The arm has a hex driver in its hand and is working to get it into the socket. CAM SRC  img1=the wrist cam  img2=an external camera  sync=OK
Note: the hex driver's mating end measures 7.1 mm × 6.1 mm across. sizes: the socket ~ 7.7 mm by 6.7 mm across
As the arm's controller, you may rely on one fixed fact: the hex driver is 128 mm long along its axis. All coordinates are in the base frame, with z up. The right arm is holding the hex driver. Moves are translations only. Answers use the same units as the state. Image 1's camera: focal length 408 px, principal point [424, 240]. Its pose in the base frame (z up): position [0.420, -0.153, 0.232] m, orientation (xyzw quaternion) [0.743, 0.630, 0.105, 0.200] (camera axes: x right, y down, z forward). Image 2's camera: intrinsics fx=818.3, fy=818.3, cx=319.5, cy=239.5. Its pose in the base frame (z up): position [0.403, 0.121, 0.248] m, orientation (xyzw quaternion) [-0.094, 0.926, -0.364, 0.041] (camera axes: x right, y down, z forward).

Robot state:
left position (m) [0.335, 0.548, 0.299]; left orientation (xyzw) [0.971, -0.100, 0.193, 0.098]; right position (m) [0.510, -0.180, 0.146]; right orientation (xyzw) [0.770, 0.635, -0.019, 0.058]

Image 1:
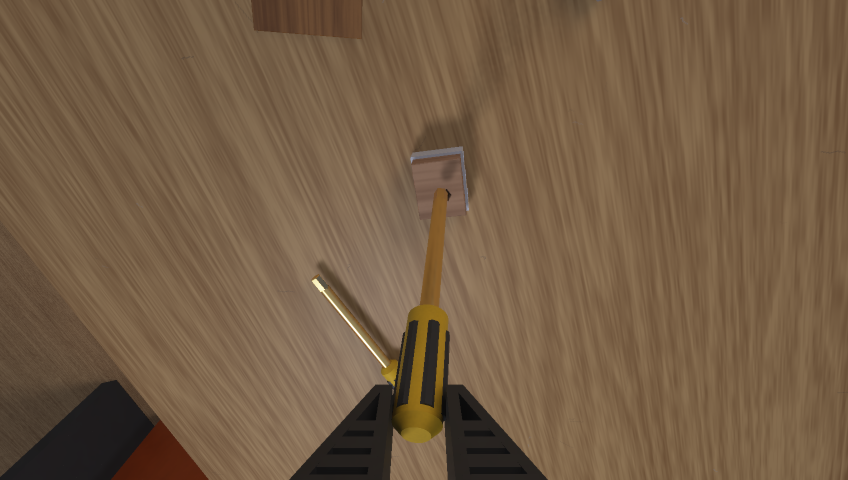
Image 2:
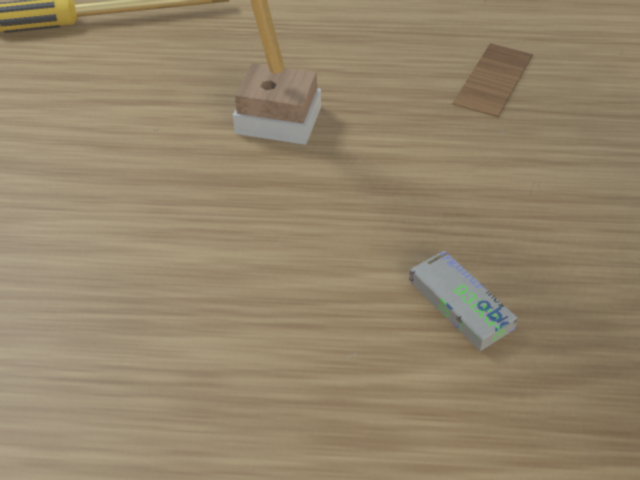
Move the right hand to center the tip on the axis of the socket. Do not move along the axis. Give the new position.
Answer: [0.515, -0.180, 0.146]
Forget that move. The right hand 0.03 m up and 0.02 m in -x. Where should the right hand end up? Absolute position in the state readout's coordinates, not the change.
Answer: [0.490, -0.180, 0.176]
